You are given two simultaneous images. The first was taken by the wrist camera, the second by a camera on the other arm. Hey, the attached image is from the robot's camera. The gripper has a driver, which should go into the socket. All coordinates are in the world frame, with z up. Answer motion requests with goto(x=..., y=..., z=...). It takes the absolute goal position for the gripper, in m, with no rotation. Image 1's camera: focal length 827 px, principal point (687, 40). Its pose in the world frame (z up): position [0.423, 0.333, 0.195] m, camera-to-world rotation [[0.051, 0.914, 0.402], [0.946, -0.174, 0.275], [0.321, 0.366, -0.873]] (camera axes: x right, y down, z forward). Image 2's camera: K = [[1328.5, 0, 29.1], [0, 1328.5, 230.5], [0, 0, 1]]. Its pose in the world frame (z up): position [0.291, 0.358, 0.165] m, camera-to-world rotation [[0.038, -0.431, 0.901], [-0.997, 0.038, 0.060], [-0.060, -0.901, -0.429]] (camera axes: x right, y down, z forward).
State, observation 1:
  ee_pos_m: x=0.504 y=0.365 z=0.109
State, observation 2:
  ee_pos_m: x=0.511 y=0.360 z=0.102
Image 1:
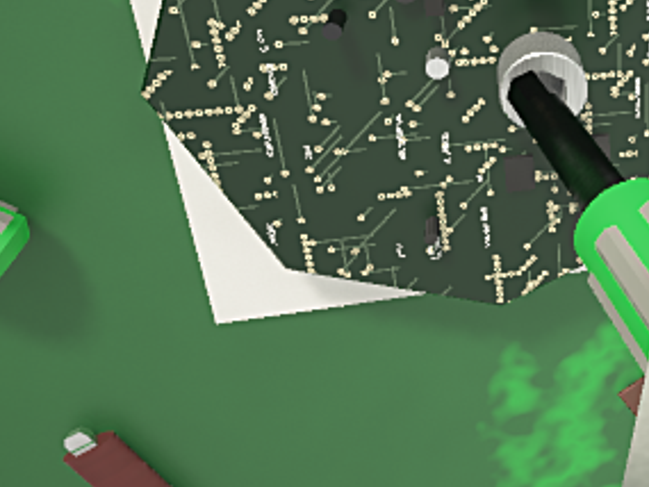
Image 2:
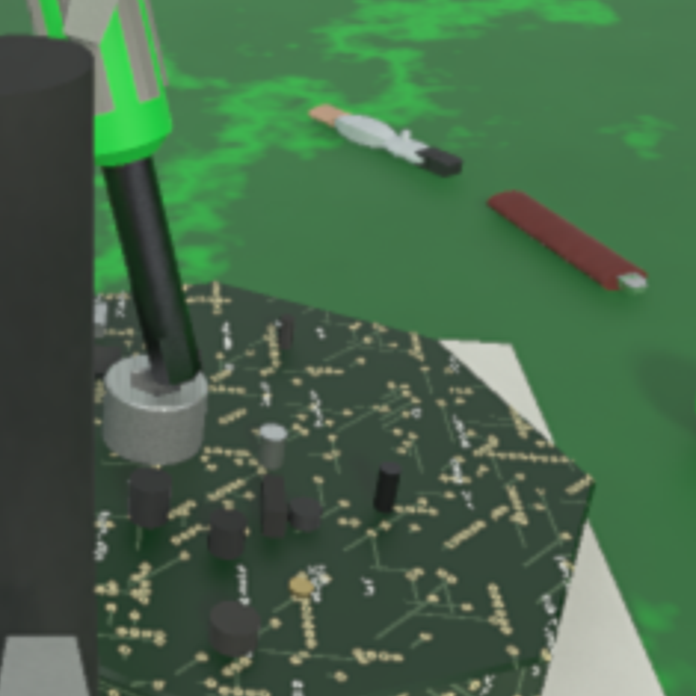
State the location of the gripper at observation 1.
x=0.504 y=0.365 z=0.109
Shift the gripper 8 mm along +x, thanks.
goto(x=0.519, y=0.360, z=0.102)
